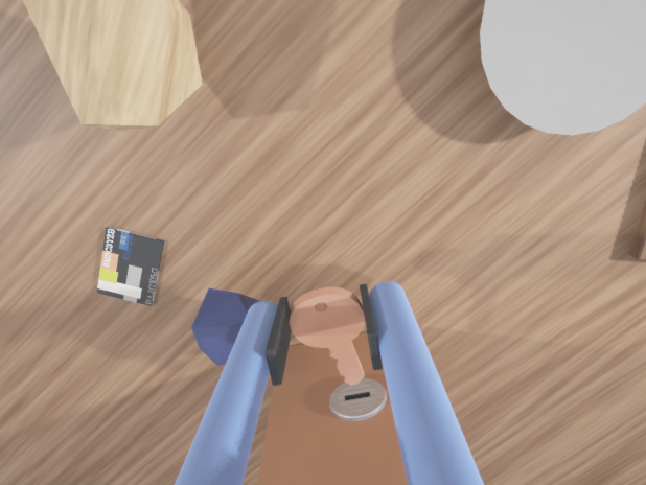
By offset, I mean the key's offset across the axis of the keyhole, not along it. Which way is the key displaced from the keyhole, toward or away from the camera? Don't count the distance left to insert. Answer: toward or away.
toward
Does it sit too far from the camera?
No.
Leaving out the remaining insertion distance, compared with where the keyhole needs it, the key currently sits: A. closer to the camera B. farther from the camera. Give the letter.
A
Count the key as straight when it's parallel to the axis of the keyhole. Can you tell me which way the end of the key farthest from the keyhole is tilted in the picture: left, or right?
Left
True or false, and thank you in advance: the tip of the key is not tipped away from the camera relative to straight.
False
